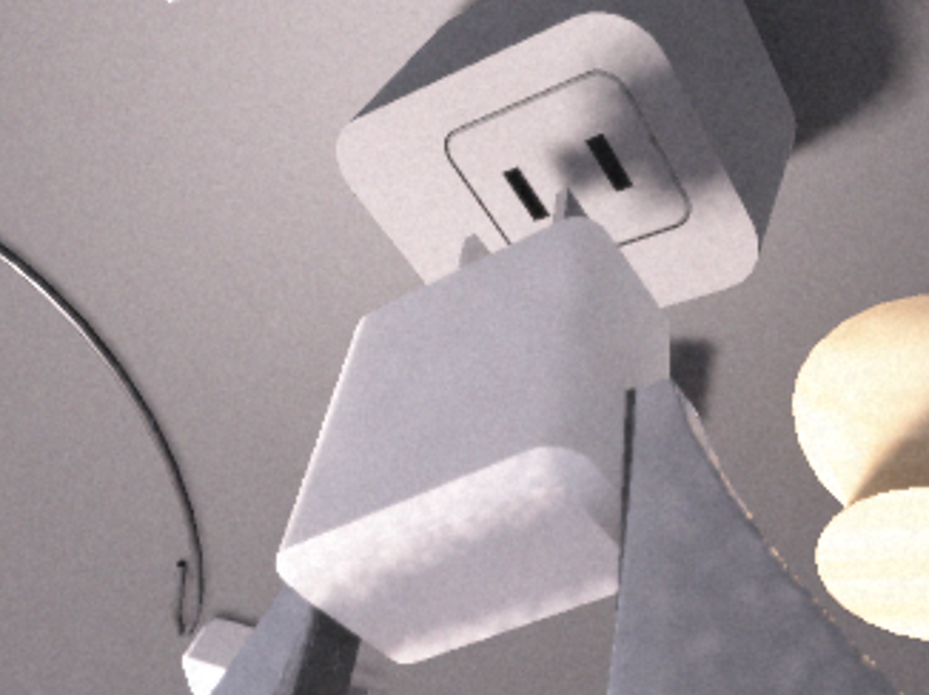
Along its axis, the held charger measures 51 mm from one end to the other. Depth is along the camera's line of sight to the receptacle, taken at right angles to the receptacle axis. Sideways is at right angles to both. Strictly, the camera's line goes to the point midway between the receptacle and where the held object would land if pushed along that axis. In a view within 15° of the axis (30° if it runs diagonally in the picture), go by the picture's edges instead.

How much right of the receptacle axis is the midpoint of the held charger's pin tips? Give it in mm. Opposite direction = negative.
0
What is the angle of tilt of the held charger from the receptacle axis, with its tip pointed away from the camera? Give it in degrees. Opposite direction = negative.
8
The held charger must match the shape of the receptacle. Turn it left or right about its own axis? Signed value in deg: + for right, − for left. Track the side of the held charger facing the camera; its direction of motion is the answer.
0
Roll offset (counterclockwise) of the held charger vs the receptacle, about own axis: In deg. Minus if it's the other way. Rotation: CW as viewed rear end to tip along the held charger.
0
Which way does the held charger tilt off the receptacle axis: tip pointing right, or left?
Left
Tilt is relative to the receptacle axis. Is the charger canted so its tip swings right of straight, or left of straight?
Left
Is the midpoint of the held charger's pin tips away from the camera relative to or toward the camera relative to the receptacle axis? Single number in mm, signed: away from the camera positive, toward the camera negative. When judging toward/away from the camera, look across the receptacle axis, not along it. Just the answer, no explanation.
1
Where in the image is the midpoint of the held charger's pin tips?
(531, 232)
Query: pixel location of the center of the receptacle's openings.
(567, 179)
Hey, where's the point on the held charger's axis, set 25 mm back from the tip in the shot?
(507, 373)
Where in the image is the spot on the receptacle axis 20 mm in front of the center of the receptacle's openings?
(510, 275)
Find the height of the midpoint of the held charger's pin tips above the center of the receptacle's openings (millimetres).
10
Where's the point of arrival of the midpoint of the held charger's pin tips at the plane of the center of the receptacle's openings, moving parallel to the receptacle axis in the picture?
(559, 185)
